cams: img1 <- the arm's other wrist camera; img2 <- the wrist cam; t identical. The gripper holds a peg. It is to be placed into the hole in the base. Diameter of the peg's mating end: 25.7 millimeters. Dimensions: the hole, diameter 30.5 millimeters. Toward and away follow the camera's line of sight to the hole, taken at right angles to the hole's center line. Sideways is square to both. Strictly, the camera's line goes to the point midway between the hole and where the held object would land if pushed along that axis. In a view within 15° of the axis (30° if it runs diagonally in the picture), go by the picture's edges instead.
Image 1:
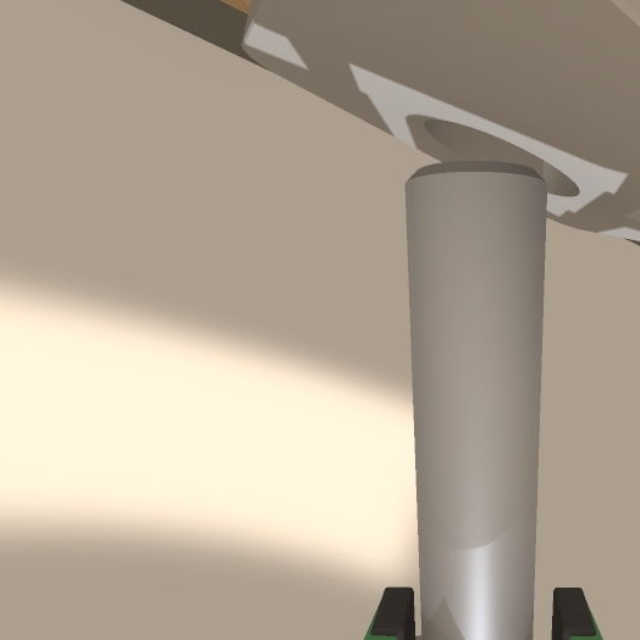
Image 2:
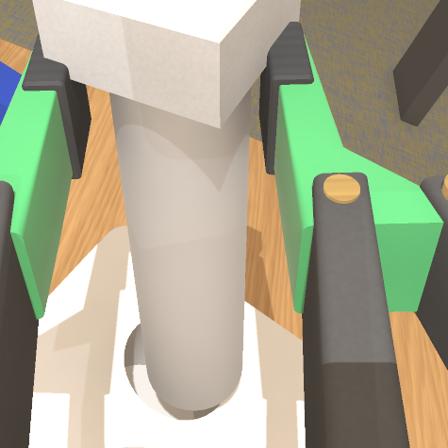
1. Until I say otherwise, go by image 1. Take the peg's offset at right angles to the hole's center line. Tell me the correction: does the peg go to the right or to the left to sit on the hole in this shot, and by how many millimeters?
To the right, 3.7 millimeters
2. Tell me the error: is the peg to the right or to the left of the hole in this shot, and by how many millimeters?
To the left, 3.7 millimeters
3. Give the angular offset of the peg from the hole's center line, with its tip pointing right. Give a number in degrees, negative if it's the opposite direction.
-22
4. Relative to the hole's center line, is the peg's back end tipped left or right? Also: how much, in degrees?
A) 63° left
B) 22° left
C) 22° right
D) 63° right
C
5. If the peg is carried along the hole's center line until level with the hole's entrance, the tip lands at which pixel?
(484,150)
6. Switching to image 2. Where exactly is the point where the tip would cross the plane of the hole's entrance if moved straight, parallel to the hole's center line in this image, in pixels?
(189,374)
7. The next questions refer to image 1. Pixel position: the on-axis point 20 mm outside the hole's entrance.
(463,267)
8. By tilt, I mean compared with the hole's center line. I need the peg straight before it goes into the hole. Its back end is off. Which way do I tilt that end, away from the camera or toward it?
Away from the camera.
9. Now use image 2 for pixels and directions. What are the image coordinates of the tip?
(194,366)
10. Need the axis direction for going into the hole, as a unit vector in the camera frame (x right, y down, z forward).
[-0.34, 0.75, 0.57]
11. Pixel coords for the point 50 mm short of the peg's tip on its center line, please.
(188,248)
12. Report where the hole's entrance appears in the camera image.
(177,364)
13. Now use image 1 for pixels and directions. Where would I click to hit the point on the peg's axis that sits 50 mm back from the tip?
(477,439)
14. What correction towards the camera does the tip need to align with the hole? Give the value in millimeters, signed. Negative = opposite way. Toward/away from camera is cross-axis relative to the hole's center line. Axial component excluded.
-2.2
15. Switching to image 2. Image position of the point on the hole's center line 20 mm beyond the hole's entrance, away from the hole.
(202,324)
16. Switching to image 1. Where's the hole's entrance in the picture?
(502,161)
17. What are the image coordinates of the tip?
(476,174)
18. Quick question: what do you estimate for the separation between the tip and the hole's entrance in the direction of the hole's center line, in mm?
4.1 mm
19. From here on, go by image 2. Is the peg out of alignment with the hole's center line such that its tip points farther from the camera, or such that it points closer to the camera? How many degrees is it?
farther, 12°
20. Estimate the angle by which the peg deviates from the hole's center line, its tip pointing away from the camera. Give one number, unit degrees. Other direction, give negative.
12
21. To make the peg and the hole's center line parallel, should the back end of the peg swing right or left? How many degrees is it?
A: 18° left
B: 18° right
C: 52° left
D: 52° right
B
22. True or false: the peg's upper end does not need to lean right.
false
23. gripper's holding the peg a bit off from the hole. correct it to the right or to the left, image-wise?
to the left
